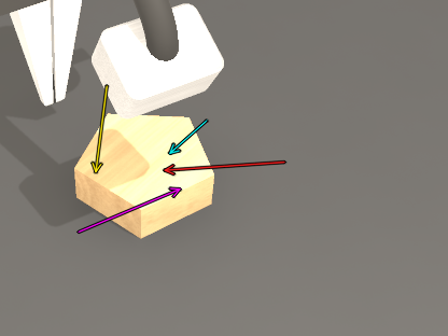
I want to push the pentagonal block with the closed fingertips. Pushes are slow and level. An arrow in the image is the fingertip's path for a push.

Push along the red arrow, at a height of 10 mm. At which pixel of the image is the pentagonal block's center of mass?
[145, 170]

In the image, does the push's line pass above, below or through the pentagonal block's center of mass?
Through it

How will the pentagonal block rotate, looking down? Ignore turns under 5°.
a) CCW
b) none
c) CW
b
